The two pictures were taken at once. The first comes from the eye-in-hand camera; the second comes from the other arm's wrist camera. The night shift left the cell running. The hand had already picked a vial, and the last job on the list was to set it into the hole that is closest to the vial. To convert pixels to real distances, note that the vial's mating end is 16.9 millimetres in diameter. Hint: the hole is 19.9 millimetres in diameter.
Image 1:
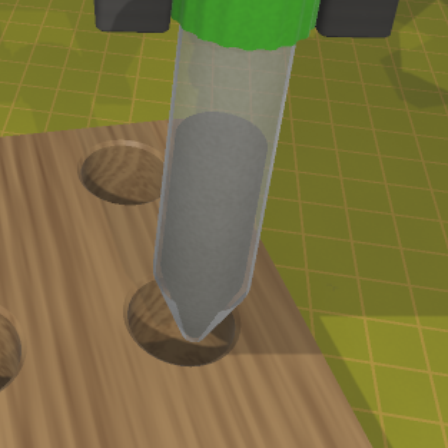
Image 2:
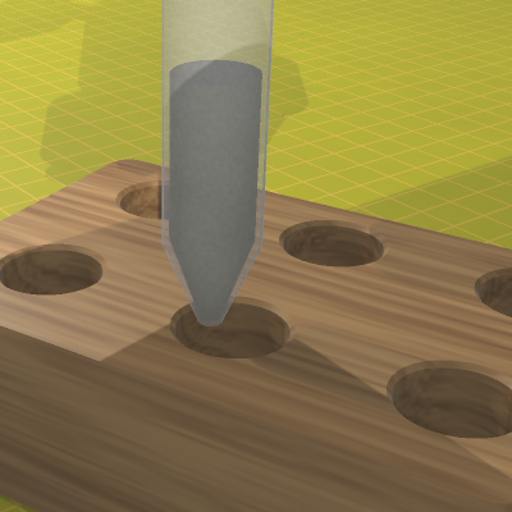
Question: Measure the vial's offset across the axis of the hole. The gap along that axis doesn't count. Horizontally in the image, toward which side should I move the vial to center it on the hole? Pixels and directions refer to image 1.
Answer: The left.
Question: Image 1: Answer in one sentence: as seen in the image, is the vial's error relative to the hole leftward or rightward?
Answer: Its error is rightward.
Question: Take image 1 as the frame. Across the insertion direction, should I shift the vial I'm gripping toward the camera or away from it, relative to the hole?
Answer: I should shift it away from the camera.
